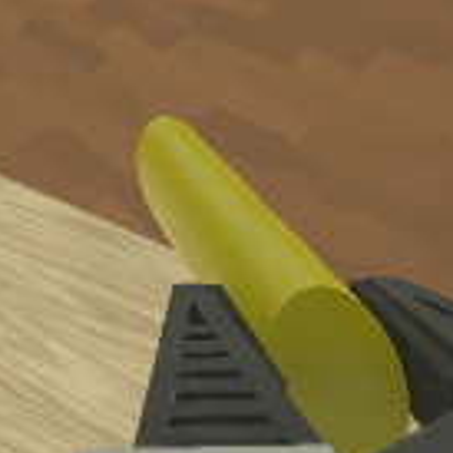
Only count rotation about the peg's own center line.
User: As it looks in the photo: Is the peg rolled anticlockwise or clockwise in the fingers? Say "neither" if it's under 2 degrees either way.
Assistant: anticlockwise

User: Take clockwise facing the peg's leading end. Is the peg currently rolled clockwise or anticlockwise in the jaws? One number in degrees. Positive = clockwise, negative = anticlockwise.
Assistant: 19.4

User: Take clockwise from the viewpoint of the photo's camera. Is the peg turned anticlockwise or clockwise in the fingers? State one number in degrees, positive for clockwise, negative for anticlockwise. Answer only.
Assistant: -19.4

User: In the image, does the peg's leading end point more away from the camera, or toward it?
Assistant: away
